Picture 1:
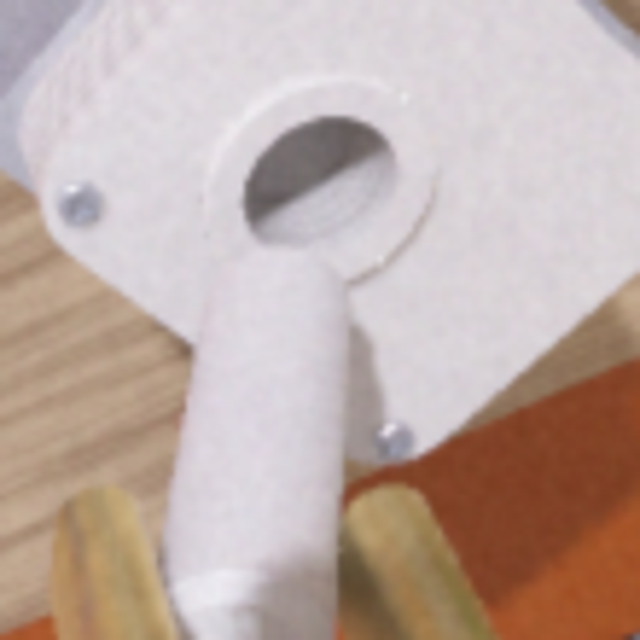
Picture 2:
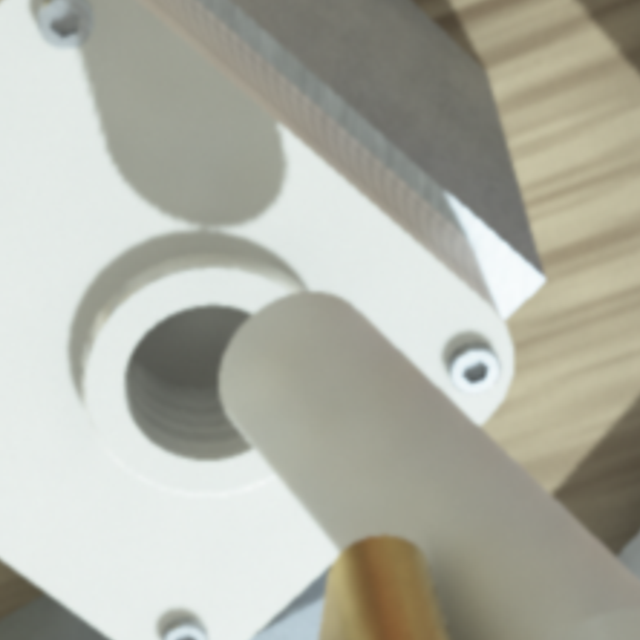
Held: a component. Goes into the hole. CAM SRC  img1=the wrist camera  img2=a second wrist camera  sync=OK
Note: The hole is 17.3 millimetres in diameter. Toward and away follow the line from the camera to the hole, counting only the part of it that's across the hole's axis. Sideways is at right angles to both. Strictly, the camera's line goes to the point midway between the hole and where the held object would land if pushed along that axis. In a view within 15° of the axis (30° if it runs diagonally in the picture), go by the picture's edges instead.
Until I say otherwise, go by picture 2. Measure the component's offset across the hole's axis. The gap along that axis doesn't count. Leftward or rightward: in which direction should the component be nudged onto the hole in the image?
Leftward
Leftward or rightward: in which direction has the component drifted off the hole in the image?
Rightward
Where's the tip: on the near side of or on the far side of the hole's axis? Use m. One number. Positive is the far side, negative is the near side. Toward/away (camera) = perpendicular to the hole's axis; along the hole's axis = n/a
-0.0065
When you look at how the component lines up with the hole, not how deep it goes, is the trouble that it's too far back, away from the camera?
No
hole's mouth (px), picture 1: [320, 189]
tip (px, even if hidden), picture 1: [277, 303]
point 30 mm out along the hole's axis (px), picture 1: [404, 322]
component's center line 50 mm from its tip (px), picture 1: [245, 580]
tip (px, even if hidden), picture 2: [289, 360]
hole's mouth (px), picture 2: [209, 384]
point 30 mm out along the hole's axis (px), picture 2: [225, 535]
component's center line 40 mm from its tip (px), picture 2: [483, 571]
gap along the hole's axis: 0.0110 m
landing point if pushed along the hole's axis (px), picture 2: [280, 312]
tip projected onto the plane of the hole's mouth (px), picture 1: [253, 257]
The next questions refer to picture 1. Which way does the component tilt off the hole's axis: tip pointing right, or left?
right
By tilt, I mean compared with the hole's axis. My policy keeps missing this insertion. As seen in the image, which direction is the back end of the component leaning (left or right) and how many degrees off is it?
Left, 15 degrees
